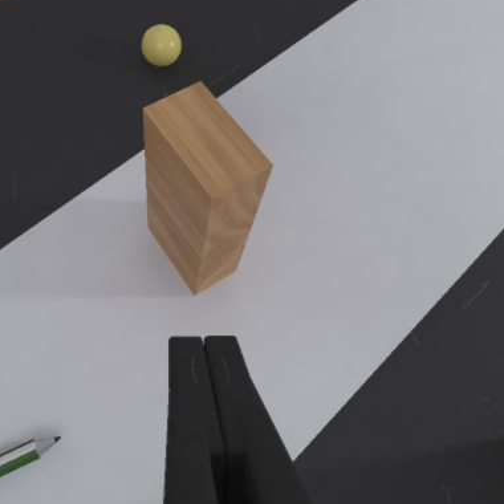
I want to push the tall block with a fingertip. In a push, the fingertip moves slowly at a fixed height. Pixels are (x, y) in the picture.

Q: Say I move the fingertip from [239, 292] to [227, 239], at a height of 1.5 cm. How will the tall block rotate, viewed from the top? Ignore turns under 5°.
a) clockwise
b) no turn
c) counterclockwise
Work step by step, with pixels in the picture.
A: In the picture, it goes mostly up.
The center of mass is at [197, 202]. Projected to the push's height, it's at [192, 239].
The push's line passes right of the center of mass.
Pushing up, right of the center of mass, turns it counterclockwise.
Answer: c
